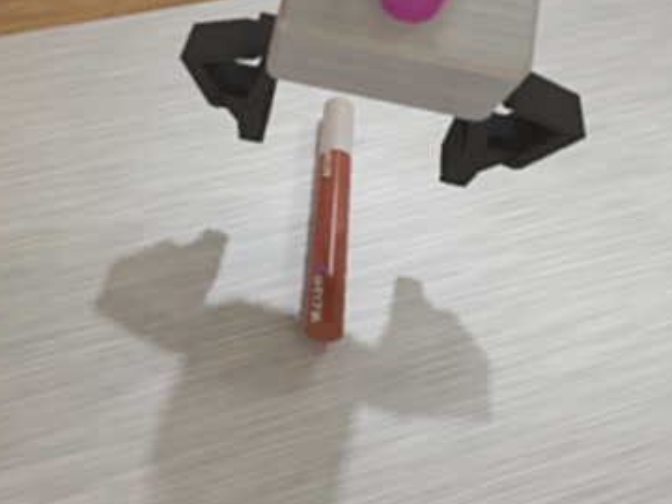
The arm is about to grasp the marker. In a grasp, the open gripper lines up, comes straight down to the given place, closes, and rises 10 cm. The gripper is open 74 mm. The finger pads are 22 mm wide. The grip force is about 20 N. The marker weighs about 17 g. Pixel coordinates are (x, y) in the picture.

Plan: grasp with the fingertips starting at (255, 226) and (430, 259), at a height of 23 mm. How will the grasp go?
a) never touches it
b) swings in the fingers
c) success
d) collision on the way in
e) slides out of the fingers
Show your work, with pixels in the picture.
Way in: clear.
Between the pads: nothing. They close 7 mm short of it.
Answer: a
